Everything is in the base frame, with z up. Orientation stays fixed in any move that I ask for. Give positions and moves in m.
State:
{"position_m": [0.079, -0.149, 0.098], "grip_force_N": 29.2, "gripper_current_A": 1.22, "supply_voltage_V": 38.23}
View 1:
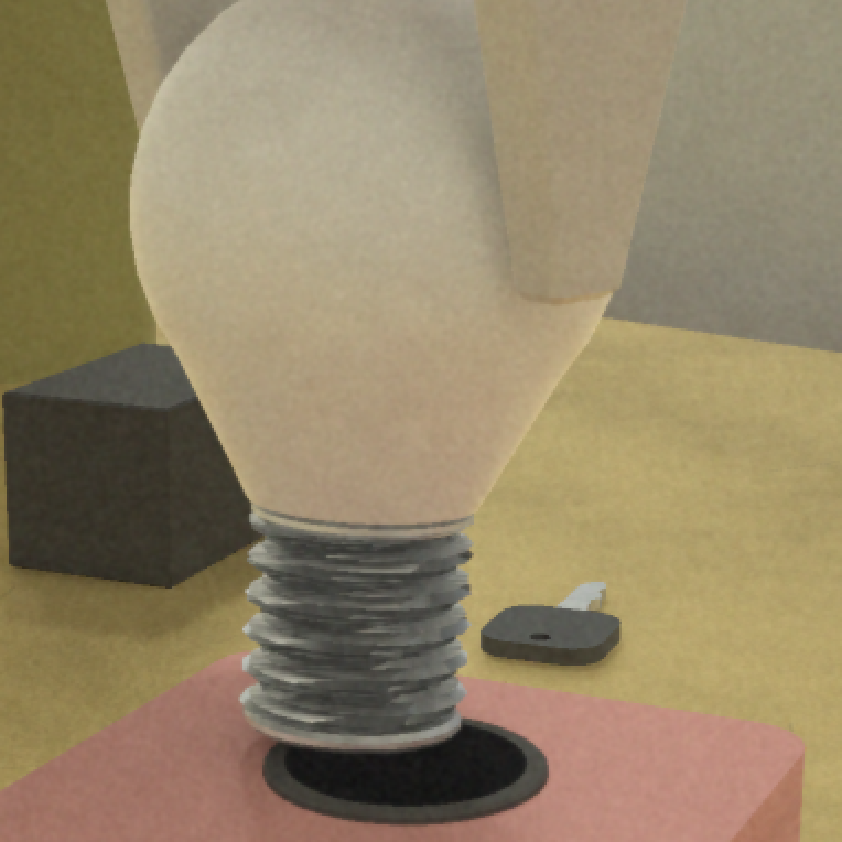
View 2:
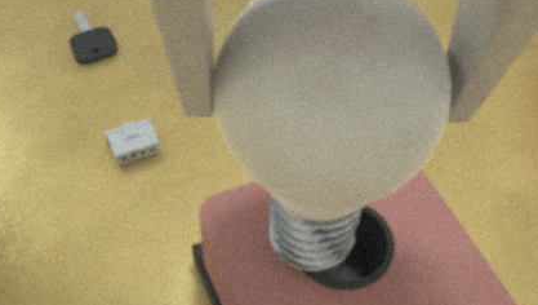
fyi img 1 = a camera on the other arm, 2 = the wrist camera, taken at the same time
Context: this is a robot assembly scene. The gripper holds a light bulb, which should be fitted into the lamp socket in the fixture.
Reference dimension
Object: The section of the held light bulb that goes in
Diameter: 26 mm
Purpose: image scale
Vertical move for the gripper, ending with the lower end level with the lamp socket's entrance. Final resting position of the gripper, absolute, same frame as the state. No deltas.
[0.079, -0.149, 0.097]
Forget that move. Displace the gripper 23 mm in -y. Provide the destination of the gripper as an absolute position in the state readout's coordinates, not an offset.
[0.079, -0.172, 0.098]
